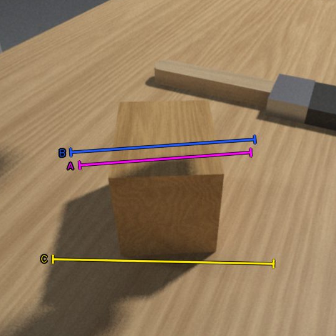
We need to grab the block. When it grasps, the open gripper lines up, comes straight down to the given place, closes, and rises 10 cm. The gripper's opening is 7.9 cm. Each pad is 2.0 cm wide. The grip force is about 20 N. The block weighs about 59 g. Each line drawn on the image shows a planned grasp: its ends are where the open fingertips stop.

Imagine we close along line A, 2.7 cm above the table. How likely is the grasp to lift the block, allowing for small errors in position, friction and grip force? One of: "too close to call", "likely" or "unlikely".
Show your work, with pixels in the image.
Open fingertips: (79, 165) and (250, 152)
Way in: clear.
The fingers overlap it by 2.0 cm from their tips.
Width at the pads: 4.2 cm
Once gripped, the pads press on it head-on.
Weight: about 59 g
Center of mass: (166, 175), 0.8 cm horizontally from the middle of where it's gripped
The pads can hold that.
Answer: likely
